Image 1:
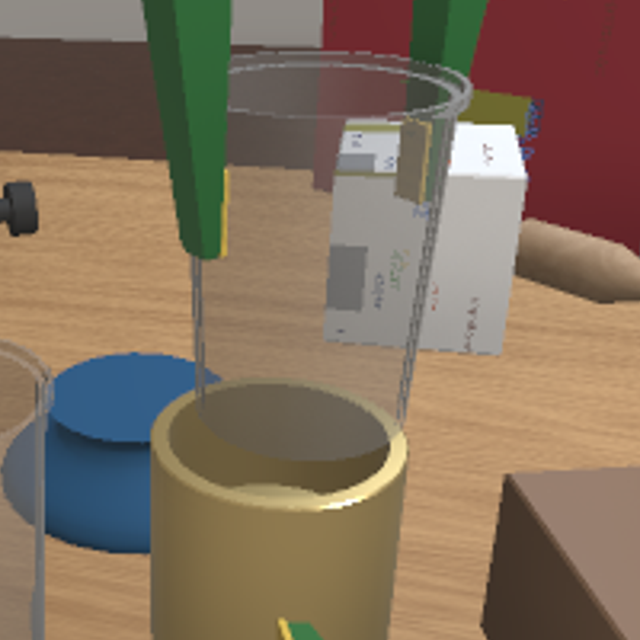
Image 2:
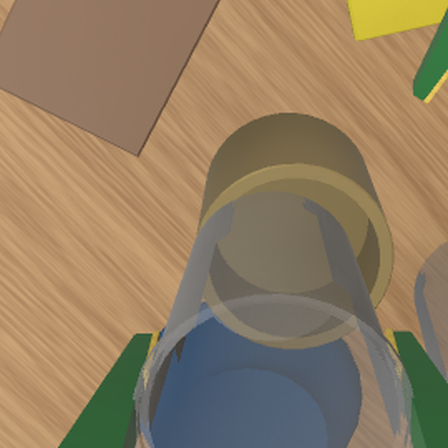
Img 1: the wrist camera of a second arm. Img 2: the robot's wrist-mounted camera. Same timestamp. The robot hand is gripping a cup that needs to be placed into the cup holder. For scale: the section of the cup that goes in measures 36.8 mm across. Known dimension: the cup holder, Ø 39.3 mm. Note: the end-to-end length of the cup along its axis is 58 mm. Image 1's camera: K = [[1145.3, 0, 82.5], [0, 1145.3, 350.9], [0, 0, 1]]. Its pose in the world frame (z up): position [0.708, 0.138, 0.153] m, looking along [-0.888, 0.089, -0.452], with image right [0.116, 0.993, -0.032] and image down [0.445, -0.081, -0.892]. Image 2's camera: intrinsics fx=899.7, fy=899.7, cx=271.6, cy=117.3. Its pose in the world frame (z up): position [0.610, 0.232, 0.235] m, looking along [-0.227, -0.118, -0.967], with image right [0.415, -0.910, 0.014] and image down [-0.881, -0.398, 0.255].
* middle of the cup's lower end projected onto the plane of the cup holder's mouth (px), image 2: [272, 261]
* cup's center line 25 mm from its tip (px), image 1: [307, 278]
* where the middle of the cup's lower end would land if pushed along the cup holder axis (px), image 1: [298, 427]
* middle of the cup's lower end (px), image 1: [299, 407]
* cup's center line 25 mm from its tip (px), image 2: [272, 323]
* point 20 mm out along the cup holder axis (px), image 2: [297, 299]
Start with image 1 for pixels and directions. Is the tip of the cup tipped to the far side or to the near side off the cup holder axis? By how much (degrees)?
0.7° to the near side
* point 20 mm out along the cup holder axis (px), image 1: [282, 335]
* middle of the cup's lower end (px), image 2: [272, 268]
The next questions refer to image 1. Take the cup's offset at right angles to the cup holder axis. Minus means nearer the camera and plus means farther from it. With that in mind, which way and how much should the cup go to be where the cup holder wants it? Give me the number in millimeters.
-3.6 mm
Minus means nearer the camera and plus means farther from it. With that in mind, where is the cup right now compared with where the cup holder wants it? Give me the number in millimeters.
+3.6 mm
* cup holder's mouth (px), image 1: [277, 436]
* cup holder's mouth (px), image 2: [294, 259]
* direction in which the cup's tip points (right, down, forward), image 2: [0.00, -0.26, 0.96]
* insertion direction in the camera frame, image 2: [-0.01, -0.26, 0.97]
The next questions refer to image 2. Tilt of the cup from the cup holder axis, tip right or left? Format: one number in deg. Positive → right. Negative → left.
0.6
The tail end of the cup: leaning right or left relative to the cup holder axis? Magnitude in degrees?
0.6° left
